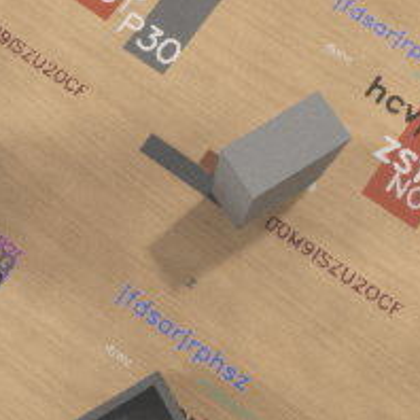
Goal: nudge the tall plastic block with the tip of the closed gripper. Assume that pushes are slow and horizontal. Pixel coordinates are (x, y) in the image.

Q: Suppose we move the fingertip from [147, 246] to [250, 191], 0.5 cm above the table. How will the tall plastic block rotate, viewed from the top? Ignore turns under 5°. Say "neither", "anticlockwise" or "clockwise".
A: neither
